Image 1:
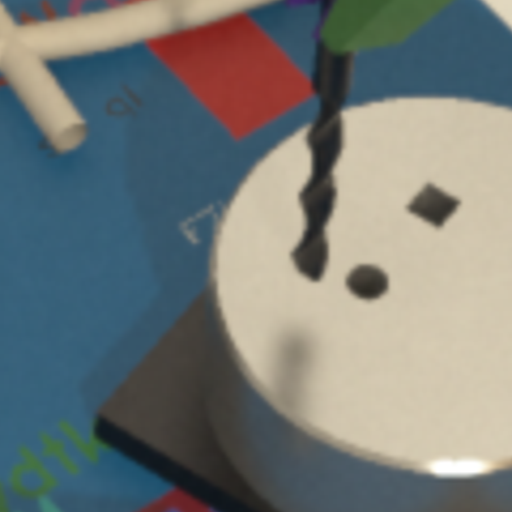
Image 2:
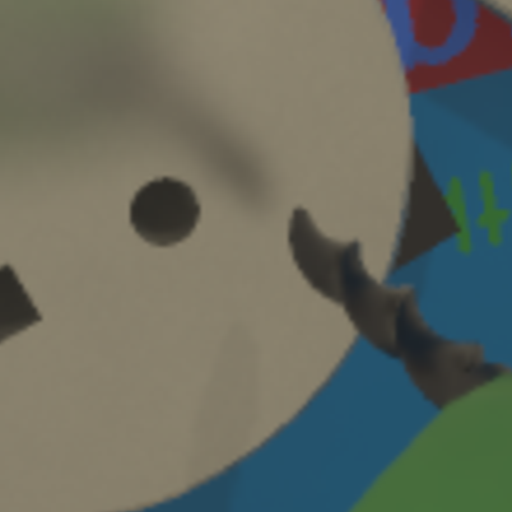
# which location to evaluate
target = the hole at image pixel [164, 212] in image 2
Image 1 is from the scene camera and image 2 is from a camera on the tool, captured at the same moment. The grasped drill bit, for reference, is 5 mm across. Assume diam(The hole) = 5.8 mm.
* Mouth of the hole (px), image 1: (367,282)
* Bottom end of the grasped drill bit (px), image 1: (307,269)
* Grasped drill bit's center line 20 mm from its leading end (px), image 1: (319,176)
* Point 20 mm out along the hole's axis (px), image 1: (380,190)
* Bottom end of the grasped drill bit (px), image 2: (304,235)
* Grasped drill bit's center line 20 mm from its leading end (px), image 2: (387,311)
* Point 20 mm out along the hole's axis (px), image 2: (225,283)
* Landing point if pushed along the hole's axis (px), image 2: (277,210)
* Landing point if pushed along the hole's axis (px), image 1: (302,304)

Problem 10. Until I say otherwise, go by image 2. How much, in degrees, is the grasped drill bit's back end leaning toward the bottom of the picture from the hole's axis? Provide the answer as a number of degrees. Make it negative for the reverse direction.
0.0

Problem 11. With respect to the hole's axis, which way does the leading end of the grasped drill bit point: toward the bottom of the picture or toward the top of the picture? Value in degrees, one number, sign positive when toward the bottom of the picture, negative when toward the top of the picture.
0.0

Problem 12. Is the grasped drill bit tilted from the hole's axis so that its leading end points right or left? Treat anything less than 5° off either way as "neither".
neither
